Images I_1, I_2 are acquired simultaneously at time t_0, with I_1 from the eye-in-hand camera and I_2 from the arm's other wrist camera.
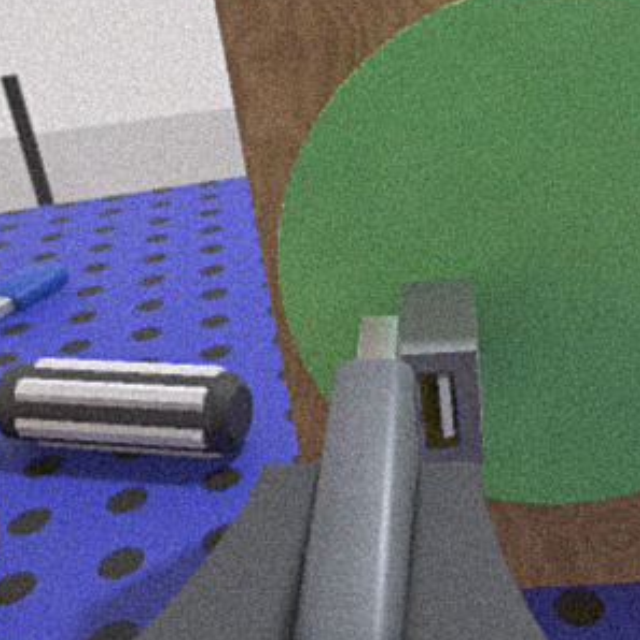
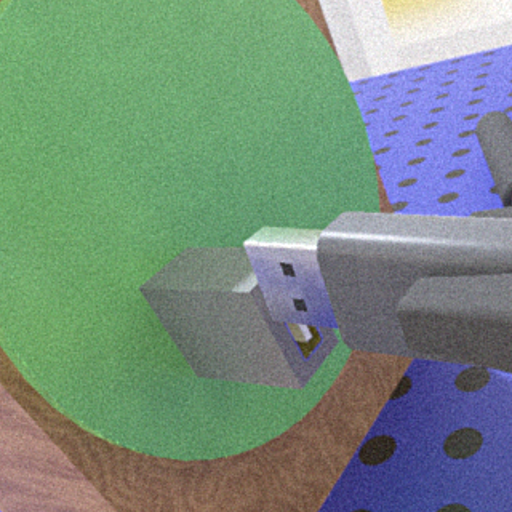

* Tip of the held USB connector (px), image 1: [382, 354]
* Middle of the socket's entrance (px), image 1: [439, 411]
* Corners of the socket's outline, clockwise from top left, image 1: [417, 374], [454, 372], [460, 447], [425, 449]
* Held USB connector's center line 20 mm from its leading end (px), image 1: [373, 463]
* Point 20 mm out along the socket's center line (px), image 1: [436, 508]
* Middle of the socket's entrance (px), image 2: [298, 319]
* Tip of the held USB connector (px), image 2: [267, 274]
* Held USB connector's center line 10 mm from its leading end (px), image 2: [332, 280]
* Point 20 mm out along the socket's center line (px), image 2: [412, 325]
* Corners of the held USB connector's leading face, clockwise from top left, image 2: [241, 242], [263, 225], [290, 302], [271, 321]
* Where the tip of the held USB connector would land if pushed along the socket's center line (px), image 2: [236, 274]
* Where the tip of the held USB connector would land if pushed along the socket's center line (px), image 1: [386, 333]
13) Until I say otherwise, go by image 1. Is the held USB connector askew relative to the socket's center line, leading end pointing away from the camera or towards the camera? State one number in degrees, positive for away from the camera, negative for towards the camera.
-5
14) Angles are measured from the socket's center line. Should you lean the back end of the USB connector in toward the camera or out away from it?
toward
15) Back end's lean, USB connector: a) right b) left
a
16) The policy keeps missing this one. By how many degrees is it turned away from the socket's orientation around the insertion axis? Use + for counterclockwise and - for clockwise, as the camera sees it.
-4°
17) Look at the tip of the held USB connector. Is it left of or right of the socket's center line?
Left
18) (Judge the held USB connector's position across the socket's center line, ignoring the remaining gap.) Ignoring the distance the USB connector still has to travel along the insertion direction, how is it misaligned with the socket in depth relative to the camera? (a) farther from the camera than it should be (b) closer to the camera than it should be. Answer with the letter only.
b
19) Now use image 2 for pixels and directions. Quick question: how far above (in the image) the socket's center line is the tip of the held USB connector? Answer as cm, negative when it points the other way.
0.60
